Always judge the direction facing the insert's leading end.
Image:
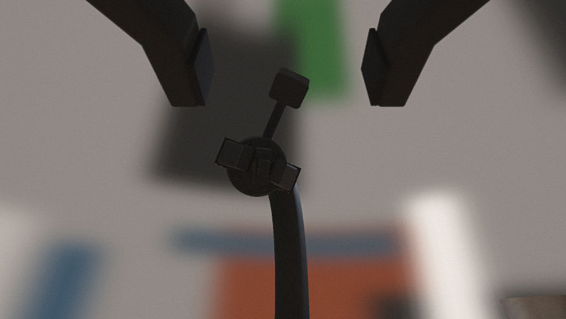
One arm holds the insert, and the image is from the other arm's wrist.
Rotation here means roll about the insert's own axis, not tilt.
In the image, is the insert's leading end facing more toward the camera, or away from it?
Toward
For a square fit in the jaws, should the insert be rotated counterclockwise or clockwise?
Clockwise
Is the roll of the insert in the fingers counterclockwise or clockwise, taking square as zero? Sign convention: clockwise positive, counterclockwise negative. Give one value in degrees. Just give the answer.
-16
